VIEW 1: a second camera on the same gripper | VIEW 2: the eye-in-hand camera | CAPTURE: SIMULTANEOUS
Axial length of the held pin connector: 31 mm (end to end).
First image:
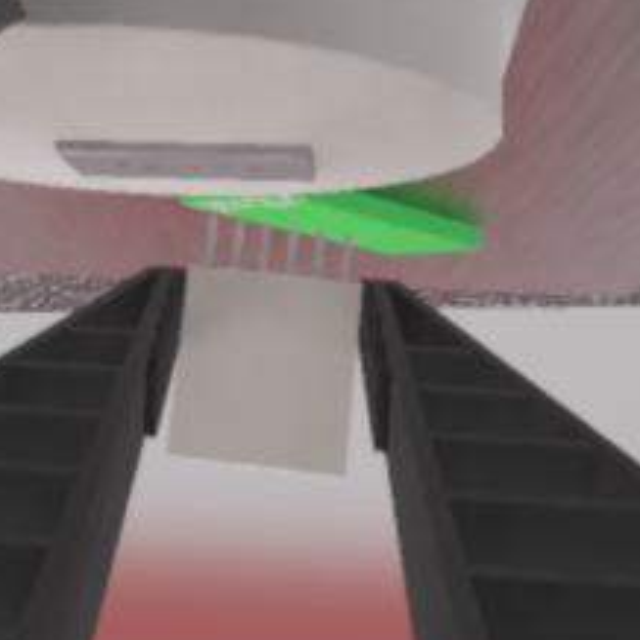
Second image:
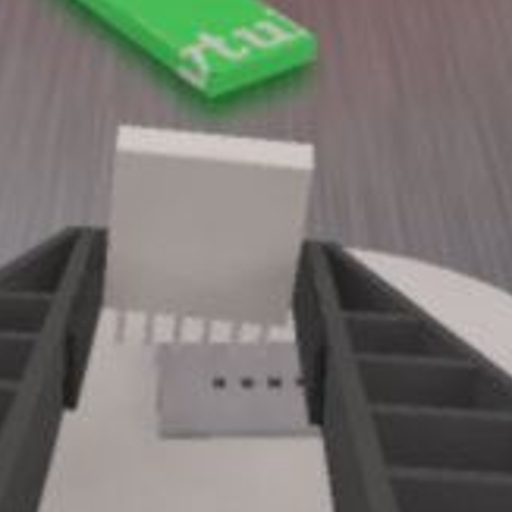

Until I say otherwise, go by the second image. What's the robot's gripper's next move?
Tilt the held pin connector's rear end 4° left, pivoting on its tip. Twist it 5° counterclockwise, as seen from its rear end. Move the held pin connector 12.5 mm right and 3.6 mm farther from the camera. Then guide it straight in.
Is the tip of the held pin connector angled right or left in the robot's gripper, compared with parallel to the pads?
left
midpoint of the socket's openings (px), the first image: [188, 168]
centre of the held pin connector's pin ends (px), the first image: [281, 224]
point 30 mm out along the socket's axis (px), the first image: [176, 398]
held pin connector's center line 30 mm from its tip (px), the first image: [255, 463]
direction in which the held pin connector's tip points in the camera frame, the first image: [0.12, -0.95, 0.28]
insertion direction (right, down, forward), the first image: [0.05, -0.96, 0.26]
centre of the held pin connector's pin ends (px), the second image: [190, 348]
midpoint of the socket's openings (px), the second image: [288, 381]
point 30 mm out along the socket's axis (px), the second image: [302, 188]
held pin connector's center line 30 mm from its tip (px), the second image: [214, 150]
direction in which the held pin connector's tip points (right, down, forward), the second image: [-0.07, 0.86, 0.51]
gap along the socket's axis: 7.6 mm
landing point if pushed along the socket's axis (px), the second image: [188, 395]
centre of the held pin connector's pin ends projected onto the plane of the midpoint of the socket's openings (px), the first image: [283, 167]
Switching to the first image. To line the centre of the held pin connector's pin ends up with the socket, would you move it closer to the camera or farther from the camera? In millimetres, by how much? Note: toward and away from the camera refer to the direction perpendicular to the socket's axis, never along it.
farther, 3.7 mm
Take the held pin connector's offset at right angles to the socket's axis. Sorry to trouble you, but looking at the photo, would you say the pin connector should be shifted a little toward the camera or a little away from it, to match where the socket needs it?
away
